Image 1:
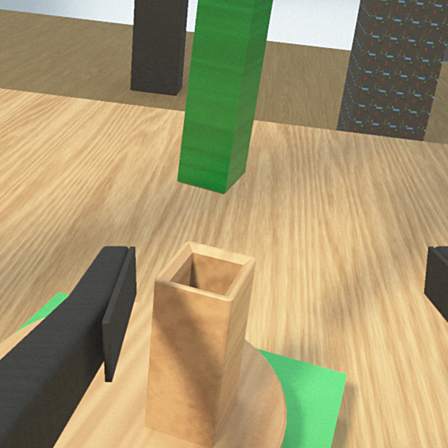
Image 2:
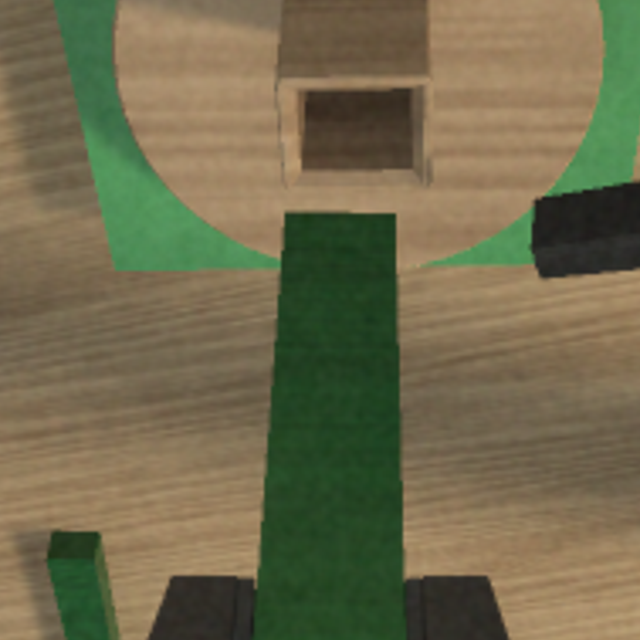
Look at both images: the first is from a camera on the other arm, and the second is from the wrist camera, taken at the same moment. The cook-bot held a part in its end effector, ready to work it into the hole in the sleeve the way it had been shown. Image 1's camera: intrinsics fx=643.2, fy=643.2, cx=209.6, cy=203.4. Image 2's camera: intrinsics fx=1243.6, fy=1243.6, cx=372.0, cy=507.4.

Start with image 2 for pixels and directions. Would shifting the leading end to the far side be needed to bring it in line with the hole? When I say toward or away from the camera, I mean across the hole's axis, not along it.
no
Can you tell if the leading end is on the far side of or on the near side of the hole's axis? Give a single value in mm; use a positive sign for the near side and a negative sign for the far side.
-2.1
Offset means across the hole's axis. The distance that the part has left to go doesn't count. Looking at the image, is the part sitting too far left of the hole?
Yes
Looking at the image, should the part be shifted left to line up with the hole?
No
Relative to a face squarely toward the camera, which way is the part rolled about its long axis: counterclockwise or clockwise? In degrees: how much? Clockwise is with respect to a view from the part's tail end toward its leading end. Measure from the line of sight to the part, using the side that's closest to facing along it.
2° counterclockwise
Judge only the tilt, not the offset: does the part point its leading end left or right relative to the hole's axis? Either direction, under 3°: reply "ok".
ok
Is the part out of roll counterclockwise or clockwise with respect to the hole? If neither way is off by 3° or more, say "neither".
neither
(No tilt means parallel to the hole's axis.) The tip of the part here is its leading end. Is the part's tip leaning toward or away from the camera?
It's leaning away from the camera.
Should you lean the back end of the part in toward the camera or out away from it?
away
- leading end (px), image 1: [211, 178]
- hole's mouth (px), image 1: [207, 267]
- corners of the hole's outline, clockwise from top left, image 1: [193, 246], [244, 259], [223, 291], [168, 277]
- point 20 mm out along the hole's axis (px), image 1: [214, 200]
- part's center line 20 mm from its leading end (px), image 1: [222, 103]
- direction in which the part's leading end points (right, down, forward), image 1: [-0.13, 0.90, 0.42]
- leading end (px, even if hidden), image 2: [340, 246]
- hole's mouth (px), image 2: [355, 137]
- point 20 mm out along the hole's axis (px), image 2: [354, 214]
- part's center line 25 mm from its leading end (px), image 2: [337, 357]
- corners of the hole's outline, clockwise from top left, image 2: [295, 96], [413, 94], [412, 176], [301, 177]
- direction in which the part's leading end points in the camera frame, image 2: [0.00, -0.75, 0.66]
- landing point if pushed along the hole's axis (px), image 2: [342, 148]
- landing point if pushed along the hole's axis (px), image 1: [203, 262]
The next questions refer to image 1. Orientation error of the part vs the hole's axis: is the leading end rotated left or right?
left
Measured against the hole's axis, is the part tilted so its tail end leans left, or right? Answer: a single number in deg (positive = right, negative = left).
2
